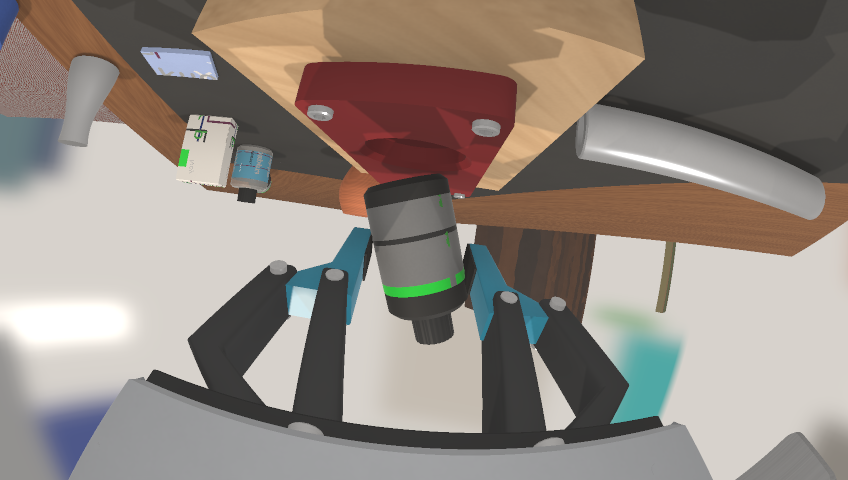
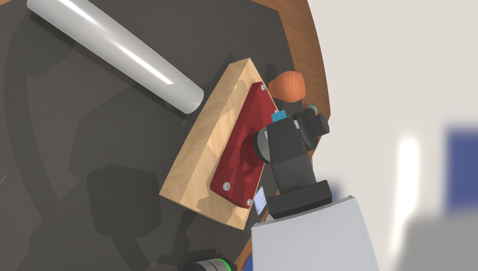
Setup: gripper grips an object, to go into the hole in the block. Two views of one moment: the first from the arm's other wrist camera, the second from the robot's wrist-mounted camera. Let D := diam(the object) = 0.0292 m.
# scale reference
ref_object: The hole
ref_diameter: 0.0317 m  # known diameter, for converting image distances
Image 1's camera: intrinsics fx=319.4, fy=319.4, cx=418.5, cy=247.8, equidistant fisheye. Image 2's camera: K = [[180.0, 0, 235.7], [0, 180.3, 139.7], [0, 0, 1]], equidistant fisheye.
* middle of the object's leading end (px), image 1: (404, 181)
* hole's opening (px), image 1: (414, 156)
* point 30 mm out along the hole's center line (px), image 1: (400, 252)
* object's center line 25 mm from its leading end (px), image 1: (418, 252)
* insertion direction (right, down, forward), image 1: [0.14, -0.99, -0.03]
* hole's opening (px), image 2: (251, 155)
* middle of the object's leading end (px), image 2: (263, 147)
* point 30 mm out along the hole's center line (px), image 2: (286, 156)
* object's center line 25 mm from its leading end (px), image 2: (287, 138)
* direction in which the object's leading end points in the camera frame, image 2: [-0.65, 0.31, 0.69]
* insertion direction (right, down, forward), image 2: [-0.81, 0.01, 0.59]
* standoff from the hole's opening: 6.3 mm
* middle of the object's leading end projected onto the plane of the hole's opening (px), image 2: (256, 147)
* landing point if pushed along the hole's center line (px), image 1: (407, 163)
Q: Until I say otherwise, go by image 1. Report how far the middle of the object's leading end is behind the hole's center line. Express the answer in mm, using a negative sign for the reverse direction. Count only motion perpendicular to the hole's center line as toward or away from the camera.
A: +10.4
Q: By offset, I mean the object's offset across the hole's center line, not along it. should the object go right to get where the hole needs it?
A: yes
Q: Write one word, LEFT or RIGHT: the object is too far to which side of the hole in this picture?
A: LEFT
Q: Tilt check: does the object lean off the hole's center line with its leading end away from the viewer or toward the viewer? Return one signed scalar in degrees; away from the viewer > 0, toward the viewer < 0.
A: -6
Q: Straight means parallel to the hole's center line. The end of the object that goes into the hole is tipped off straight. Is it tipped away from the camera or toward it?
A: toward
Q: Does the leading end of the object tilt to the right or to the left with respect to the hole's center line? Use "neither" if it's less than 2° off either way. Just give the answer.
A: left
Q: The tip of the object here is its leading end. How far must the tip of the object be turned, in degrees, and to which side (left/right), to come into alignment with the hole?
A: 20 degrees, right
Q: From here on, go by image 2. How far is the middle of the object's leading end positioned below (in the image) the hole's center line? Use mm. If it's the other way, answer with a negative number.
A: -6.9
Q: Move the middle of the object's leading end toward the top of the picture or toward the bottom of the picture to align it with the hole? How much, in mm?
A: down, 6.9 mm
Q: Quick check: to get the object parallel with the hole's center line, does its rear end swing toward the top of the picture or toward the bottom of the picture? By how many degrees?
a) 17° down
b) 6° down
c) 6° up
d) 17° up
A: a
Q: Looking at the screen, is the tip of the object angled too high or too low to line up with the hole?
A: Too low
